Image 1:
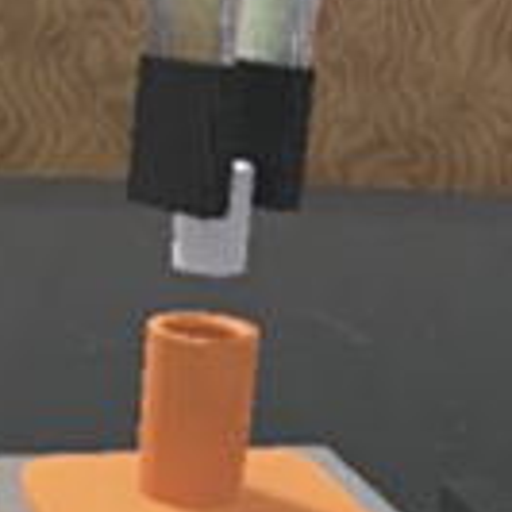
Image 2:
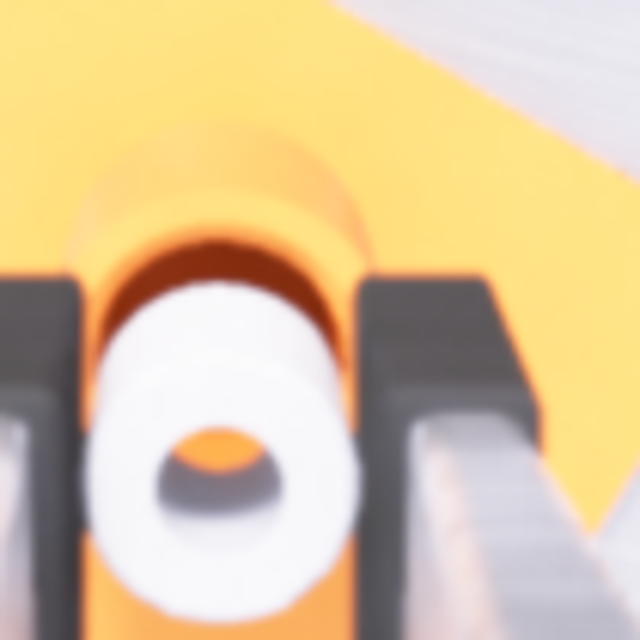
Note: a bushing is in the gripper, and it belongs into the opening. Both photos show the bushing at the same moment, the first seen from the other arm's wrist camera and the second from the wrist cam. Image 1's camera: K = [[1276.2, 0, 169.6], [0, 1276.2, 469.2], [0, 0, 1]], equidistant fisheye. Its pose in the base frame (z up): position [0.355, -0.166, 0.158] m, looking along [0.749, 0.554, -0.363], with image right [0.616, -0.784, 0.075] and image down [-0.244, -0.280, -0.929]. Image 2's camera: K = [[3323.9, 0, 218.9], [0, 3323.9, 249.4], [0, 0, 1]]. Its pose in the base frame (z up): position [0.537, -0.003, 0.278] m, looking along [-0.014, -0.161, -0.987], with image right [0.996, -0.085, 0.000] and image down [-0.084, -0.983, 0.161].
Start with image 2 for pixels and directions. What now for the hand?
It's lined up and straight, so slide it straight in.
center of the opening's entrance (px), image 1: x=203, y=327
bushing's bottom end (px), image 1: x=208, y=266
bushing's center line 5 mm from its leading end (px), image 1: x=210, y=238
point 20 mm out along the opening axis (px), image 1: x=212, y=217
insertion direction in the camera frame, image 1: [-0.07, 0.93, 0.36]
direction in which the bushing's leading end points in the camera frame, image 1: [-0.07, 0.93, 0.36]
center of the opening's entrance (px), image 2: x=218, y=367
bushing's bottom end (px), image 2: x=218, y=408
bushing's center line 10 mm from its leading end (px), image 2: x=219, y=450
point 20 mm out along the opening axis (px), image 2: x=218, y=448
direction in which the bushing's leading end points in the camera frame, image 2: [0.00, -0.16, 0.99]
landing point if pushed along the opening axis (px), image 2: x=218, y=366
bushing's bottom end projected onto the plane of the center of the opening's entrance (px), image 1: x=203, y=327
